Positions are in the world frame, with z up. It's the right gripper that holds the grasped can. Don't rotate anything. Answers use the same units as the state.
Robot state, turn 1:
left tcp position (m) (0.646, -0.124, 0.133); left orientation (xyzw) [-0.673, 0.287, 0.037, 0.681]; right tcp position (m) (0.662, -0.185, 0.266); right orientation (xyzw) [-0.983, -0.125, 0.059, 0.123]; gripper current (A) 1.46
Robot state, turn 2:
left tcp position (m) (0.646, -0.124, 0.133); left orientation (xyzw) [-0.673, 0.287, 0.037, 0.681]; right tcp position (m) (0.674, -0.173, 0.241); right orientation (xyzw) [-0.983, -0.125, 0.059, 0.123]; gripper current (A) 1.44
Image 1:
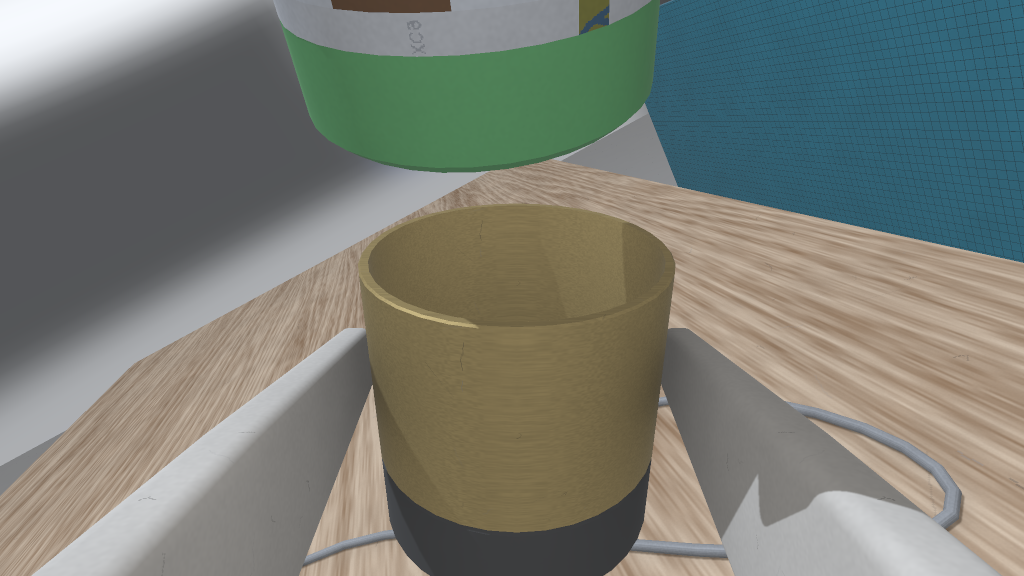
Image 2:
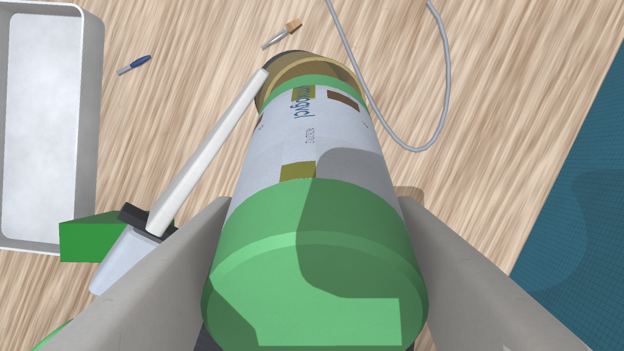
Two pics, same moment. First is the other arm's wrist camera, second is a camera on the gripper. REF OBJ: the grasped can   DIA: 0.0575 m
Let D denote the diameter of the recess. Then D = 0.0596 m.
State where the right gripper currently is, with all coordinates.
(0.674, -0.173, 0.241)
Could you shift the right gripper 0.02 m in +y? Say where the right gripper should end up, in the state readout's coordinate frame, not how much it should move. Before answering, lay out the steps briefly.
Now at (0.674, -0.173, 0.241)
Move by (0.000, 0.020, 0.000)
x: 0.674 + 0.000 = 0.674
y: -0.173 + 0.020 = -0.153
z: 0.241 + 0.000 = 0.241
So: (0.674, -0.153, 0.241)
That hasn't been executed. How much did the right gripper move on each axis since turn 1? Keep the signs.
(0.012, 0.012, -0.025)
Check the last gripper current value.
1.44 A
